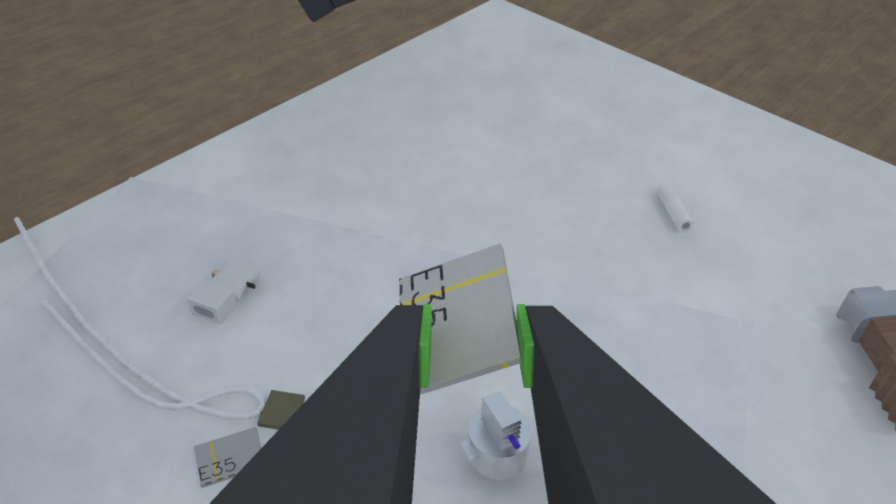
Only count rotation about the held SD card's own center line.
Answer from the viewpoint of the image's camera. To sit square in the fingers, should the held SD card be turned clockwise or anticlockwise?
Clockwise

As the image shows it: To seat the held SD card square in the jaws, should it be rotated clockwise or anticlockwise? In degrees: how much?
22 deg clockwise
